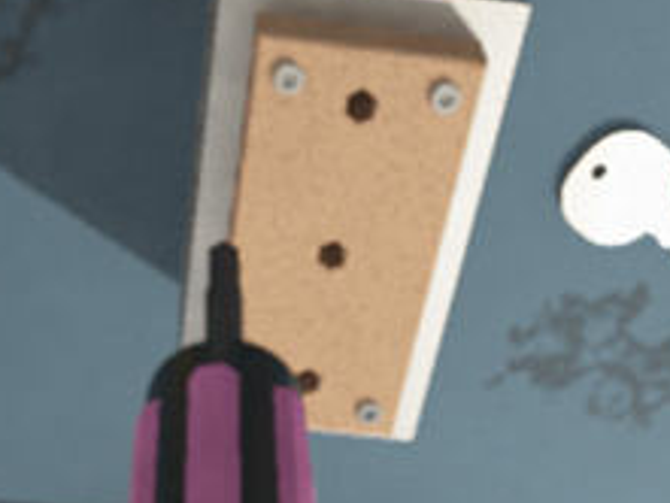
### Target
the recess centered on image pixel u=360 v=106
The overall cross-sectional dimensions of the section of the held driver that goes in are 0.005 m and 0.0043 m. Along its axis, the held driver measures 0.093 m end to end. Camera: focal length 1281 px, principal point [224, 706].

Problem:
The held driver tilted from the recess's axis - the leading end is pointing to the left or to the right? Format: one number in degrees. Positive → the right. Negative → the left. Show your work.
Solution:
Leading end at [223, 255]
50 mm back along its center line: [224, 483]
If it were straight, that would be at [224, 483]
The difference has a component of 0.0 px to the left
At about 9.16 px/mm, that's 0.0 / 9.16 = 0.0 mm
Its tail end leans asin(0.0 / 50) = 0° that way
So: 0
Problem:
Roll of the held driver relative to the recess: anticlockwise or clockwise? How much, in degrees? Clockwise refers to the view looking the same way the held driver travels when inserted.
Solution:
anticlockwise, 7°
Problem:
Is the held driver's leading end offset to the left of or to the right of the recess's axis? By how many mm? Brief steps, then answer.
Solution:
Leading end at [223, 255], recess at [360, 106]
Gap along the axis ≈ 38.2 mm
Pushed straight in, it lands at [223, 133]
Its miss has a component of 139.2 px to the left
Scale that way ≈ 6.51 px/mm
Offset = 139.2 / 6.51 = 21.4 mm
So: left, 21.4 mm
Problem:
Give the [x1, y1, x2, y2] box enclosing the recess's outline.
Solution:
[344, 89, 377, 123]
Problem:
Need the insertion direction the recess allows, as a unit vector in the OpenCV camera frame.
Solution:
[0.00, -0.74, 0.68]
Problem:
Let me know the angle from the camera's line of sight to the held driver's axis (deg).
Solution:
28°
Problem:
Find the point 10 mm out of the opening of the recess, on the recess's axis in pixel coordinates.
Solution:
[365, 134]
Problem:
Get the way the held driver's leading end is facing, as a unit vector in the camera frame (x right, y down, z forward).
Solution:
[0.00, -0.73, 0.68]
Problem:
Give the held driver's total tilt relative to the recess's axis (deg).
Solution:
0°
